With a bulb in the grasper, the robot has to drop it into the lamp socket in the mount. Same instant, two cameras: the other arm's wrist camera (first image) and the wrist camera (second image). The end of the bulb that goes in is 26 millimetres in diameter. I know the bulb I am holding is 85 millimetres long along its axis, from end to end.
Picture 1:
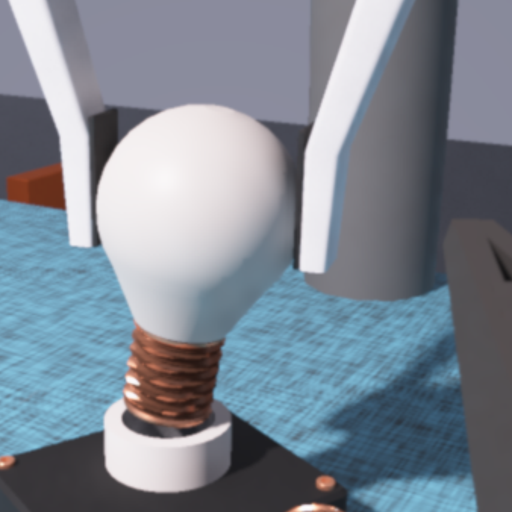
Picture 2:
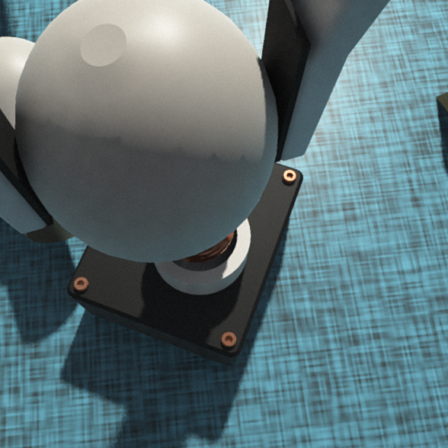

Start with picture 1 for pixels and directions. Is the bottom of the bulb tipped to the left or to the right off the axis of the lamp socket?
Left
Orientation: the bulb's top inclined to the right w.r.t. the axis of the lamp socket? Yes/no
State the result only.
Yes
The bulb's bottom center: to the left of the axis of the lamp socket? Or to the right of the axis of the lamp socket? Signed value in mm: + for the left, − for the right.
0.5
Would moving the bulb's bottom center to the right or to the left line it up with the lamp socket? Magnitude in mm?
Right, 0.5 mm
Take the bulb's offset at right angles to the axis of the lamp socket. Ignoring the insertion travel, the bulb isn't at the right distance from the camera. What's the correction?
Move it farther from the camera.
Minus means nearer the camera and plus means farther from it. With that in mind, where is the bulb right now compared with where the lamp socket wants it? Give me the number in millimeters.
-0.8 mm
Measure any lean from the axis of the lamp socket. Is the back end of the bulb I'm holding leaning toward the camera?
Yes.
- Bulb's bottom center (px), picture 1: (166, 406)
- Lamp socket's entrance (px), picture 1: (168, 416)
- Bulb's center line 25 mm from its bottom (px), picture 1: (180, 325)
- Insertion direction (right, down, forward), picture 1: [-0.01, 0.94, 0.33]
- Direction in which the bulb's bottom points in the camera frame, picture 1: [-0.18, 0.92, 0.35]
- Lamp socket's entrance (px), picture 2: (199, 234)
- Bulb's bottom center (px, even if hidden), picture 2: (198, 228)
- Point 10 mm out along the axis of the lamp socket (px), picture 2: (198, 222)
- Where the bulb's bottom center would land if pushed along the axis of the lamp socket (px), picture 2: (198, 232)
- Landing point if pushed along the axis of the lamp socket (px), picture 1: (166, 418)
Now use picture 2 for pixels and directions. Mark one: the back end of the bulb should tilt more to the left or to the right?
right
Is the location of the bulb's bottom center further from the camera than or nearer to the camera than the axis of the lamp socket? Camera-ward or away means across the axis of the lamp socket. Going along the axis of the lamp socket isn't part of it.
Further
